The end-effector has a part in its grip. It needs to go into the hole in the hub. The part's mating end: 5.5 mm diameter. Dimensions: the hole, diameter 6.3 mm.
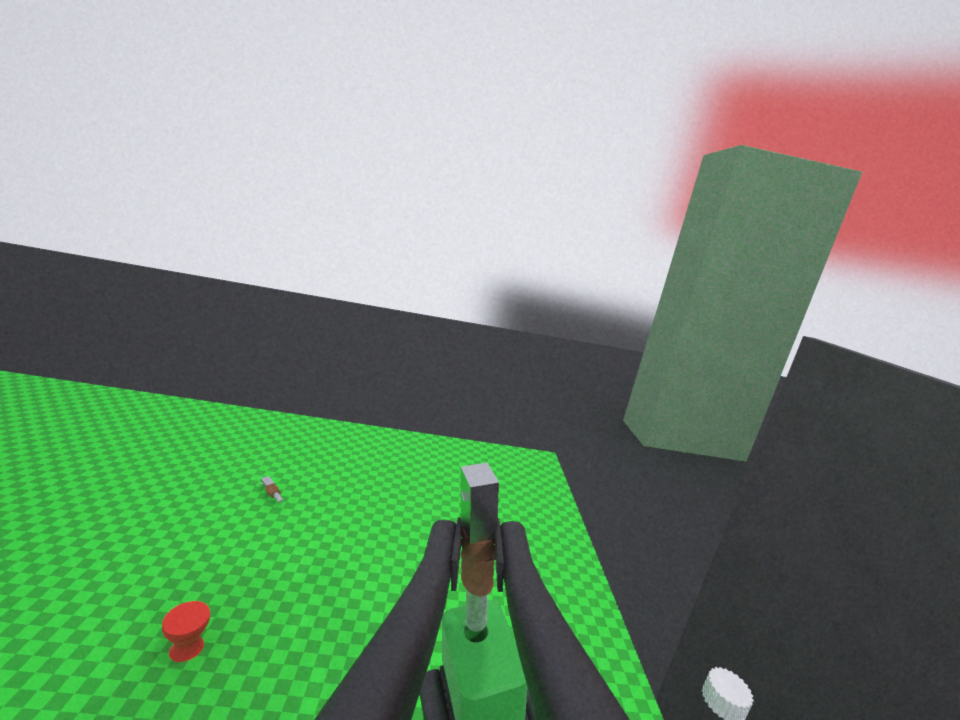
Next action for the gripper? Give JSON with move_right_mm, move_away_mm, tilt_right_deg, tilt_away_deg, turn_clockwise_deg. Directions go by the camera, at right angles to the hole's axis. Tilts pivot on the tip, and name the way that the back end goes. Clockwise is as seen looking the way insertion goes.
{"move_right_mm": 0.0, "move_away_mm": 0.0, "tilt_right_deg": 0, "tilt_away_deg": 0, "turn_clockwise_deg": 0}
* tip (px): (476, 622)
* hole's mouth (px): (476, 631)
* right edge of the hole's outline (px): (487, 631)
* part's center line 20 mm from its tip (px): (477, 561)
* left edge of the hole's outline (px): (464, 630)
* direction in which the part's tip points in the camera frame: [-0.02, 0.95, 0.32]
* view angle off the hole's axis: 40°
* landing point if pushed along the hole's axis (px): (476, 631)
